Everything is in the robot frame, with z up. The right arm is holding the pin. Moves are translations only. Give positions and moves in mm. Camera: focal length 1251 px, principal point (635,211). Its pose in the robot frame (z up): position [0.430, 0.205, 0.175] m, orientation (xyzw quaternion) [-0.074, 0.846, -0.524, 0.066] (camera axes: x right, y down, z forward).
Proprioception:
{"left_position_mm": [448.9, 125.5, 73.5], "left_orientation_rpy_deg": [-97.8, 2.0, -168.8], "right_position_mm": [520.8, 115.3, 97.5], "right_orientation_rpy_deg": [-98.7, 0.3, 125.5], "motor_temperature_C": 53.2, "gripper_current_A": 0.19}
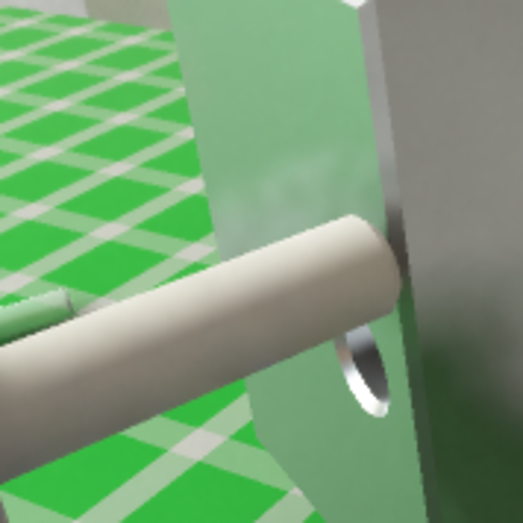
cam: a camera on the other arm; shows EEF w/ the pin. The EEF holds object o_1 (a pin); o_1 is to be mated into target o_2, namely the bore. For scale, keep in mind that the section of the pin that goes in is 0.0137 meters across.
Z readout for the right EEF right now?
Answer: 97.5 mm
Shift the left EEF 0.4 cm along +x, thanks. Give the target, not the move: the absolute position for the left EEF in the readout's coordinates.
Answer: [452.9, 125.5, 73.5]
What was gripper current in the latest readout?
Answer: 0.19 A
